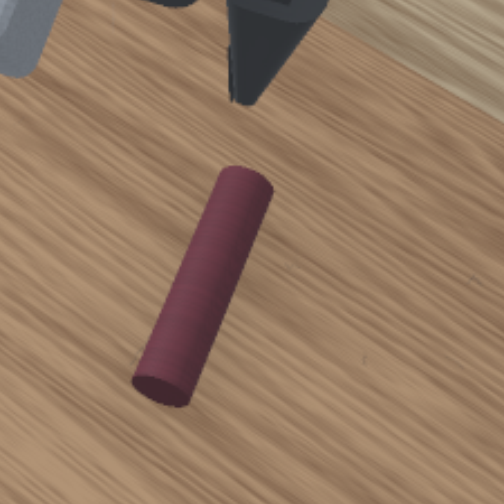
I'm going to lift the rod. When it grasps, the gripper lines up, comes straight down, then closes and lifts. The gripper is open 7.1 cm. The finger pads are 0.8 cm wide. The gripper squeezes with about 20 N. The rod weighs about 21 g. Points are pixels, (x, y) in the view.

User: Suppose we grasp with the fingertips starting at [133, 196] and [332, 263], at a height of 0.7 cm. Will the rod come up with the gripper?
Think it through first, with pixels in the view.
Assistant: Way in: clear.
The fingers overlap it by 1.3 cm from their tips.
Width at the pads: 1.9 cm
Once gripped, the pads press on it head-on.
Weight: about 21 g
Center of mass: [205, 283], 2.3 cm horizontally from the middle of where it's gripped
The pads can hold that.
Answer: Yes
